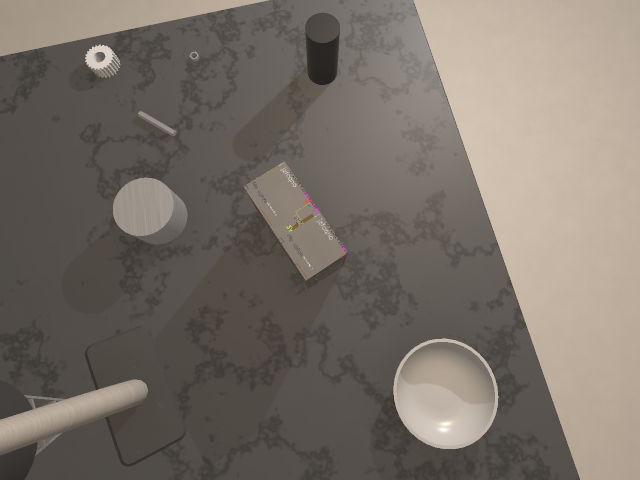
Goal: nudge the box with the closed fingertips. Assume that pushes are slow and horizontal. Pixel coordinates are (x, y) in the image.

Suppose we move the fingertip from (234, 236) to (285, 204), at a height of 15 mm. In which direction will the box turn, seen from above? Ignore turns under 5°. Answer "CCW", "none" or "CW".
CW
